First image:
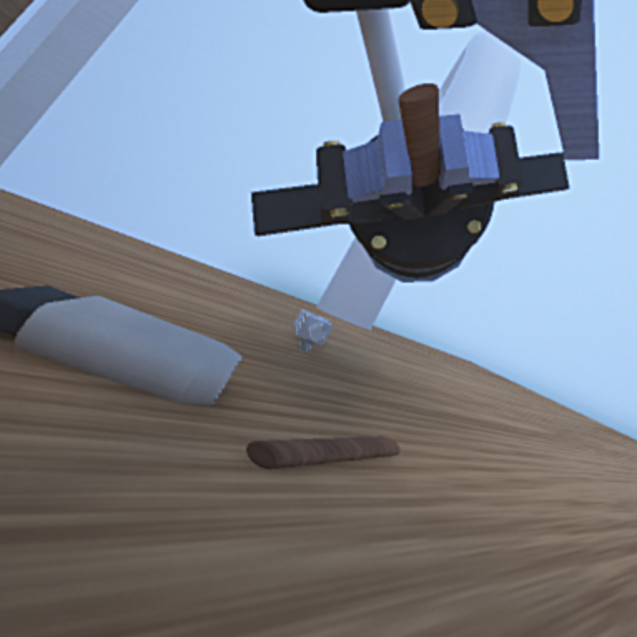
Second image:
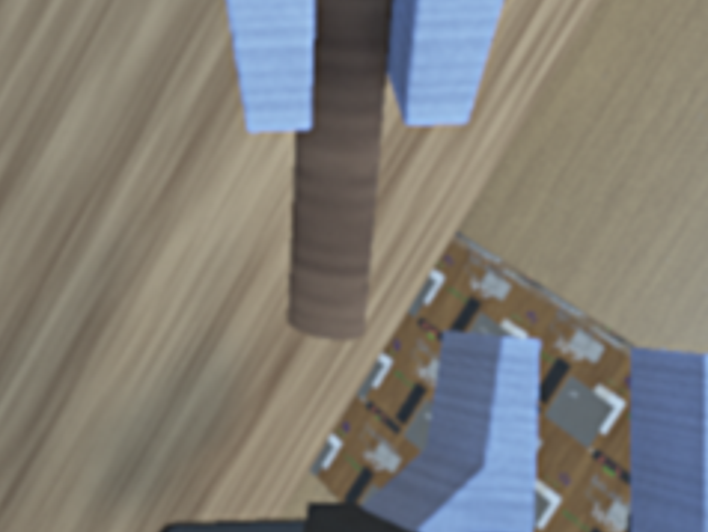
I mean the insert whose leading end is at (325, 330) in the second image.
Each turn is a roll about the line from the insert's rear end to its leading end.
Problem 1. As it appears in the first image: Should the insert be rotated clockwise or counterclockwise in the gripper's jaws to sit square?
clockwise
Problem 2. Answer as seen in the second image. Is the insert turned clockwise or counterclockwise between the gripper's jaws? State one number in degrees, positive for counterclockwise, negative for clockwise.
-17
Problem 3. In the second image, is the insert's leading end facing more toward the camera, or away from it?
away
